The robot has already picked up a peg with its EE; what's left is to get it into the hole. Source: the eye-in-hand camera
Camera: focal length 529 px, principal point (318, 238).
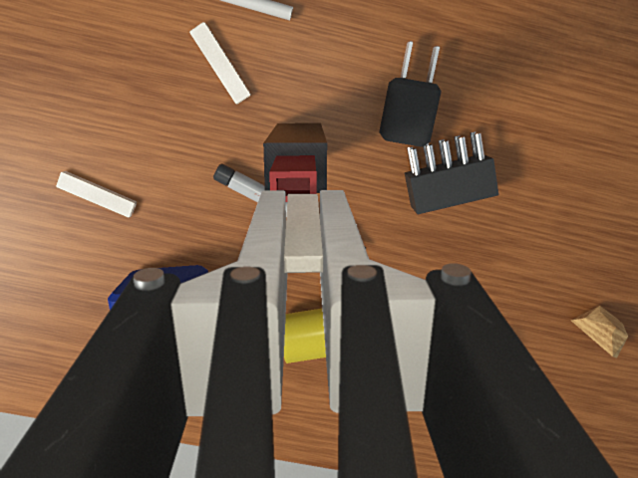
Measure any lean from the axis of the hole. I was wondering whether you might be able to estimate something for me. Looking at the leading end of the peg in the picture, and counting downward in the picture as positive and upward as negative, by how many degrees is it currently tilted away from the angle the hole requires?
-9°

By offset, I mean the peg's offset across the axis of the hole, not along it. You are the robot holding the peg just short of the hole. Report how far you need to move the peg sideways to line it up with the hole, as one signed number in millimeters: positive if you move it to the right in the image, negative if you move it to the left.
-3 mm

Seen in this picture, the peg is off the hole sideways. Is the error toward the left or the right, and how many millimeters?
Toward the right, 3 mm

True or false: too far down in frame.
True

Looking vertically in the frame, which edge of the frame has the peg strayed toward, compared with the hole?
The bottom edge
